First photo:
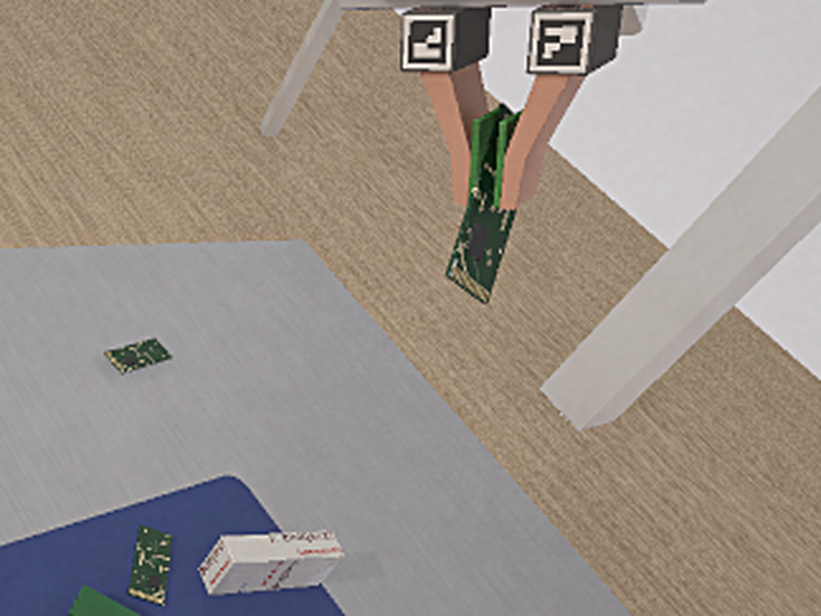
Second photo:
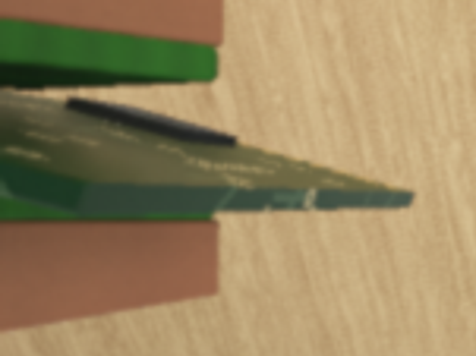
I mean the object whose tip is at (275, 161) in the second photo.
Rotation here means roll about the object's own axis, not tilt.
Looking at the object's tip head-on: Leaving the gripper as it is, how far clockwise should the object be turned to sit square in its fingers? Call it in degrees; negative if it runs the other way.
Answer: 16
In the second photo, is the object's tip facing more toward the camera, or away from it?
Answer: away
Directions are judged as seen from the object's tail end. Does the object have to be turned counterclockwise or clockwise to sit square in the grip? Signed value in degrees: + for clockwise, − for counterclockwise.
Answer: -16
